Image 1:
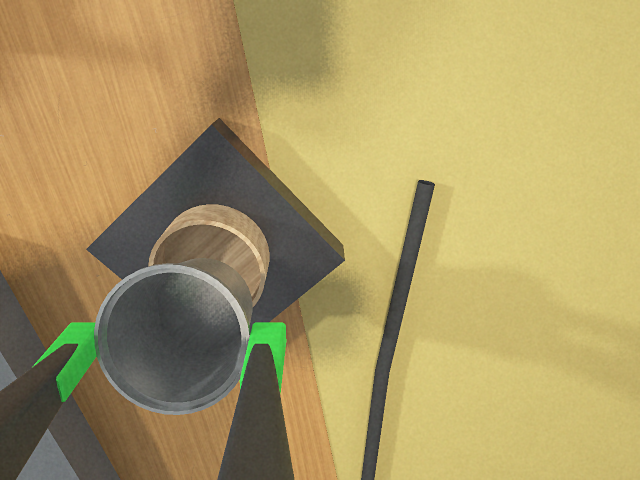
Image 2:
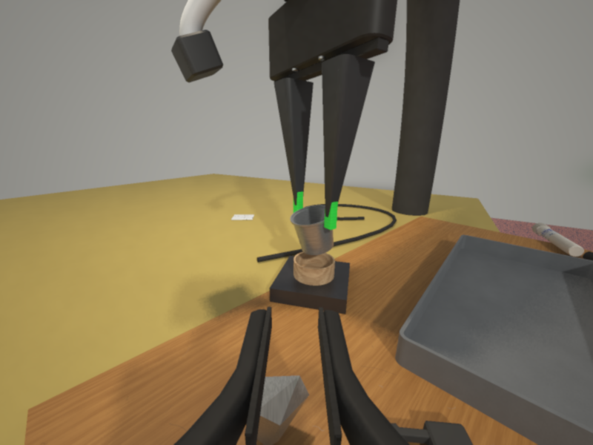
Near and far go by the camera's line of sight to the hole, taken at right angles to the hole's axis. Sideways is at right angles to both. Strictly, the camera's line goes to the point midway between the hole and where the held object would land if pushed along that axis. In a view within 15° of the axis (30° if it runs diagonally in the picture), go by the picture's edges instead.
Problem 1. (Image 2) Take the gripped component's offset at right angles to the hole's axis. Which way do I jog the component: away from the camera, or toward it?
toward

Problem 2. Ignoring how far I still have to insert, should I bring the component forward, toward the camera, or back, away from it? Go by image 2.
I should bring it forward.

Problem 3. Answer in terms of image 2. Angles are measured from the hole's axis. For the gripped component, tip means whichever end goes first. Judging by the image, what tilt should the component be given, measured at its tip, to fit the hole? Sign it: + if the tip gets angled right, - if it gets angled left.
-11°

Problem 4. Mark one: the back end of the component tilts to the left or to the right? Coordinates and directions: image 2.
left

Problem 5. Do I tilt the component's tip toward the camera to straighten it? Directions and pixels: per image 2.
Yes.

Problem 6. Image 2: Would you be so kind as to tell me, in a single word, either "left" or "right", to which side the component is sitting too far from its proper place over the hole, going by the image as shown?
right

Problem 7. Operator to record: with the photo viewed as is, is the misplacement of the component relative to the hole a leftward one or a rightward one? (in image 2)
Rightward
